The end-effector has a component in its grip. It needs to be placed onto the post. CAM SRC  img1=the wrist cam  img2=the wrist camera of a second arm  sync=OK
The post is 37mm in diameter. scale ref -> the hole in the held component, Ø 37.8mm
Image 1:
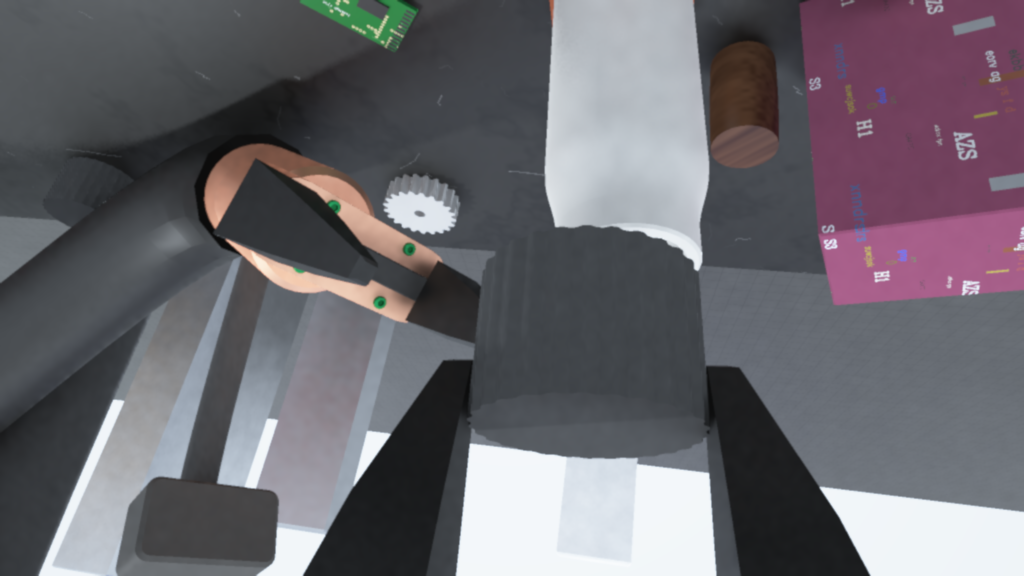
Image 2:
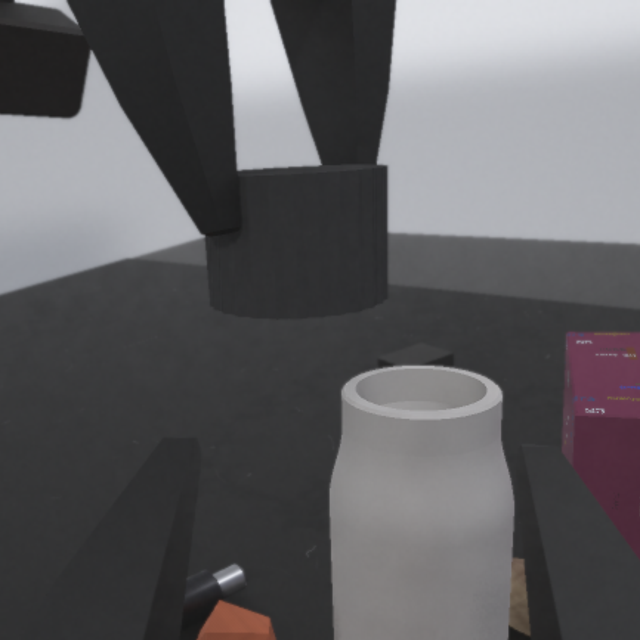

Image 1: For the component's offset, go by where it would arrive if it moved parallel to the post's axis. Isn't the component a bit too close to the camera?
Yes

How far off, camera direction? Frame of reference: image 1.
28.6 mm too close to the camera.

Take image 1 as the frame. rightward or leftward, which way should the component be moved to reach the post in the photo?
rightward

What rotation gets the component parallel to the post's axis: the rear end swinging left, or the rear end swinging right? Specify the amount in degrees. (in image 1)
0°

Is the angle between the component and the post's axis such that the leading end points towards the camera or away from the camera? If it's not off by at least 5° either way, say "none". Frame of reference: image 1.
none
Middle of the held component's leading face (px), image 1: x=588, y=283
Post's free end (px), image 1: x=627, y=266
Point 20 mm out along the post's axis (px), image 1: x=628, y=337
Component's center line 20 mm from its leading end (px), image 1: x=586, y=376
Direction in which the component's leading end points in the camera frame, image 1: [0.07, -0.88, 0.46]
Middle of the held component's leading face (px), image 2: x=298, y=297
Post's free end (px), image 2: x=420, y=387
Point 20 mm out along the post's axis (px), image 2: x=420, y=305
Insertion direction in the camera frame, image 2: [0.05, 0.96, 0.28]
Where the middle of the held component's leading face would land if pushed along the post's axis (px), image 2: x=302, y=378
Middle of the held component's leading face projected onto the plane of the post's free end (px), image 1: x=589, y=200
